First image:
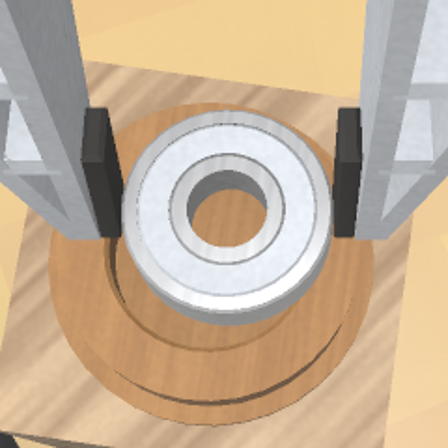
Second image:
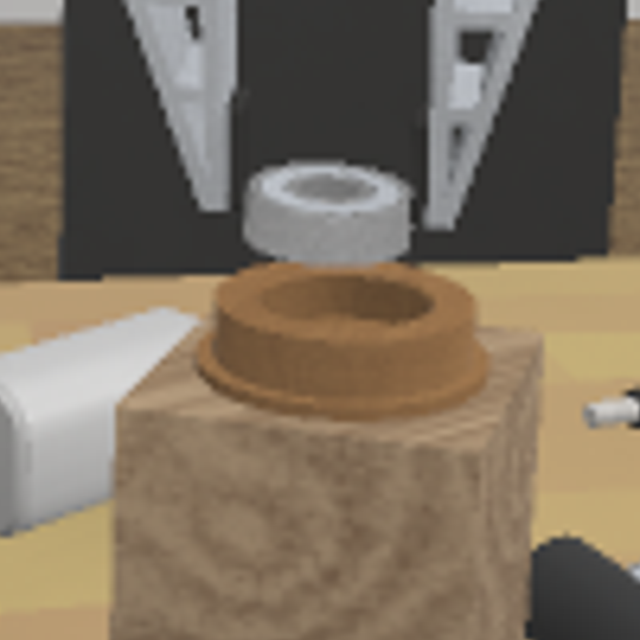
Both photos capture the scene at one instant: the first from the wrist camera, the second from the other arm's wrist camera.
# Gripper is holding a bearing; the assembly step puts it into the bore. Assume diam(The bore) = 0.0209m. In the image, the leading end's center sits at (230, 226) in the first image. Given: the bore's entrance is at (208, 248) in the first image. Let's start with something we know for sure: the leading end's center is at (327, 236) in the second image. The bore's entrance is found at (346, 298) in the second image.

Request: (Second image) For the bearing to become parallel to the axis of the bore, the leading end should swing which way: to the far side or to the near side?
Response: near side

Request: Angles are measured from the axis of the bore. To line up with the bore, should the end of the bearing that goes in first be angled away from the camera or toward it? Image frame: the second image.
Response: toward

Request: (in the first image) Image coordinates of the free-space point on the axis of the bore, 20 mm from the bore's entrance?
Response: (198, 202)

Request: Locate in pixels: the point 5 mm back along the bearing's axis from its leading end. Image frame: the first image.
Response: (227, 211)

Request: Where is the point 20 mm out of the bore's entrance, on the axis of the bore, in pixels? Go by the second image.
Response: (353, 138)

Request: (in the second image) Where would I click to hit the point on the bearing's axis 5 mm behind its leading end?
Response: (329, 197)

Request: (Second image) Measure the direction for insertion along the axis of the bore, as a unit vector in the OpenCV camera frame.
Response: [-0.06, 0.97, 0.23]

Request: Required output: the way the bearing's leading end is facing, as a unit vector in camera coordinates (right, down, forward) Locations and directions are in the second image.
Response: [-0.08, 0.96, 0.28]

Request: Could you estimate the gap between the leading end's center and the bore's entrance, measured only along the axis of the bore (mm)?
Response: 8

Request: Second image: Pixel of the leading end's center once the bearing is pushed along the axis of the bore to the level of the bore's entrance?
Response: (324, 298)

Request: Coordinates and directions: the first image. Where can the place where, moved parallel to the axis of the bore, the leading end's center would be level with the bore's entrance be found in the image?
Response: (232, 242)

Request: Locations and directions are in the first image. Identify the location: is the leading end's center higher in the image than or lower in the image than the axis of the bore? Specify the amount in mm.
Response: 1 mm higher

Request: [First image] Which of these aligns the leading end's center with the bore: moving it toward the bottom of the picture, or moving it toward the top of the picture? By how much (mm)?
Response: 1 mm down
